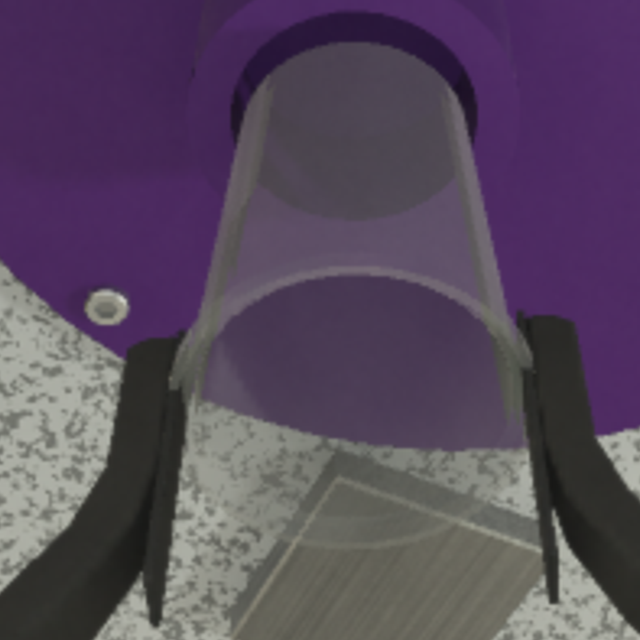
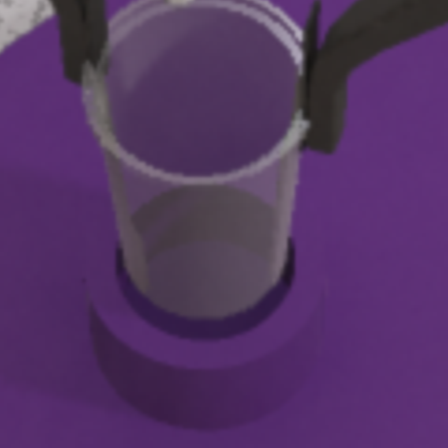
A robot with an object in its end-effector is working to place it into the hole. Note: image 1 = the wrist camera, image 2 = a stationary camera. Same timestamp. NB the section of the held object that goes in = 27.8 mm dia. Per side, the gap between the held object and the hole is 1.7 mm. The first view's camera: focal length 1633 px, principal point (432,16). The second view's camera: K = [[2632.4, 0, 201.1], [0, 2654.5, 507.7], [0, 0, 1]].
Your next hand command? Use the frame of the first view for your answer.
It's lined up and straight, so slide it straight in.
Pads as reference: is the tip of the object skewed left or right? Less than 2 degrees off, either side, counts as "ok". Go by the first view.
ok
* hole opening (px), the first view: (354,119)
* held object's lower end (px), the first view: (354,139)
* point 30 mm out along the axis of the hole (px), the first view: (354,266)
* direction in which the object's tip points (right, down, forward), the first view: [-0.04, -0.48, 0.88]
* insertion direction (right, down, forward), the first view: [-0.04, -0.48, 0.88]
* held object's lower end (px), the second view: (204,247)
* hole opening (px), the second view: (205,260)
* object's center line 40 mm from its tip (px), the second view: (200,115)
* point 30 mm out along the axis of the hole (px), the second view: (202,165)
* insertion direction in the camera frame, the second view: [0.02, 0.42, 0.91]
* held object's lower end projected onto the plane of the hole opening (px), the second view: (205,260)
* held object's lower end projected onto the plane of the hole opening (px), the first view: (354,119)
